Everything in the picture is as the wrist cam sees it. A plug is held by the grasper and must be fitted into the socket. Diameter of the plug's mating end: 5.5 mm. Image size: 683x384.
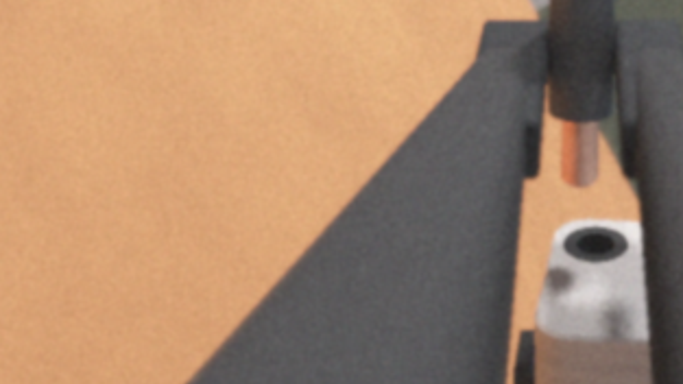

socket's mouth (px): (595, 244)
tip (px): (579, 182)
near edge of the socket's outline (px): (595, 254)
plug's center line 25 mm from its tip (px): (581, 17)
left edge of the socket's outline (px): (576, 244)
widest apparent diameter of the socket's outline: 39 px
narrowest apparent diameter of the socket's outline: 21 px
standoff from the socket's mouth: 10.2 mm
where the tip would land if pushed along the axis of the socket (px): (579, 244)
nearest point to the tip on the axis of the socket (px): (595, 182)
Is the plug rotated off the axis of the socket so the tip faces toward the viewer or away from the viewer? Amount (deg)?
toward, 5°
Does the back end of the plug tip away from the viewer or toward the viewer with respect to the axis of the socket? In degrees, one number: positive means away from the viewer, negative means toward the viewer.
5
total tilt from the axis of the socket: 5°
